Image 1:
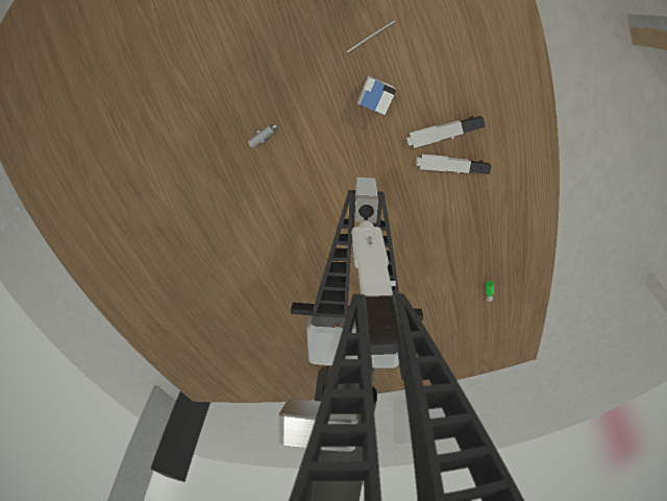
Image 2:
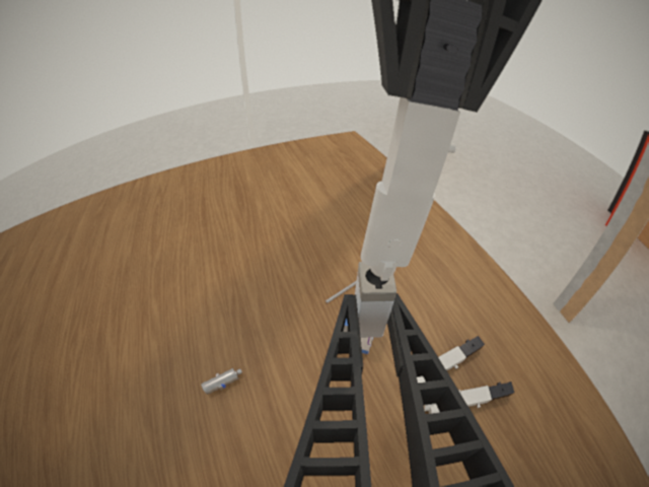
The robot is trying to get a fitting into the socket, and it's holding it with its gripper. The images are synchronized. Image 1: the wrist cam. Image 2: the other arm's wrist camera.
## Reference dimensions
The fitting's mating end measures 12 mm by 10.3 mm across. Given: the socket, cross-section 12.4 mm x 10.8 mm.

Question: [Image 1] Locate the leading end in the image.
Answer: (365, 227)

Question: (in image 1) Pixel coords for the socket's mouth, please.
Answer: (366, 211)

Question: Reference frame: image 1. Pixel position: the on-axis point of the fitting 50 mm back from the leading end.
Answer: (373, 278)

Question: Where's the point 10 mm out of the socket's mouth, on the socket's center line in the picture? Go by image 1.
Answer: (366, 218)

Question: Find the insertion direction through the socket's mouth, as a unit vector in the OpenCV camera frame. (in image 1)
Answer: [0.07, -0.58, 0.81]

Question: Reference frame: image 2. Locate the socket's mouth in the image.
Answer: (377, 276)

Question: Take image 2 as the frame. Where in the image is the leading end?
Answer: (382, 267)

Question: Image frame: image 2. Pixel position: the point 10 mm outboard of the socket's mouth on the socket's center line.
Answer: (380, 260)

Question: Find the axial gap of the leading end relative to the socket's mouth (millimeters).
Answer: 12.0 mm

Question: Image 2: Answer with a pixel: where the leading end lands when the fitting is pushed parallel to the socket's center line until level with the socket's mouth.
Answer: (378, 286)

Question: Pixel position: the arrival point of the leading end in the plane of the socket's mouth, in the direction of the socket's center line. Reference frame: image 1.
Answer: (365, 218)

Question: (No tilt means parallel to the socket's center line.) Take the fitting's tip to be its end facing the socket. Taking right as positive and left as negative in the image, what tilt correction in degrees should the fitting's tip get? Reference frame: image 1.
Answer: 4.2°

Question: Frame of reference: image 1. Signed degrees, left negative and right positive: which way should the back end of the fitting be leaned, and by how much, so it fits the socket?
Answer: -4.2°

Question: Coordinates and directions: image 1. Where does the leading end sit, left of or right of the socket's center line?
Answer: Left

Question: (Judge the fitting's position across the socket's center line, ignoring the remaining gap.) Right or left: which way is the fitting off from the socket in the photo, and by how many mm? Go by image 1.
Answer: Left, 0.8 mm

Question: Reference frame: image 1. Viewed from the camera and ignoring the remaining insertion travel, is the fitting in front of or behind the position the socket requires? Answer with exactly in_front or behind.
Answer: behind

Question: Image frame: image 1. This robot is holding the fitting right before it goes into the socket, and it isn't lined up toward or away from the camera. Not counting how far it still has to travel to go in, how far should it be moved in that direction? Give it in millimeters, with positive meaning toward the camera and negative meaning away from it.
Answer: +5.7 mm

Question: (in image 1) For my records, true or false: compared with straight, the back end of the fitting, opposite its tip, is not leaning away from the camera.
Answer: False

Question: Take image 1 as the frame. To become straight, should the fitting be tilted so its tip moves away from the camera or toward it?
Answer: It should be tilted so its tip moves away from the camera.
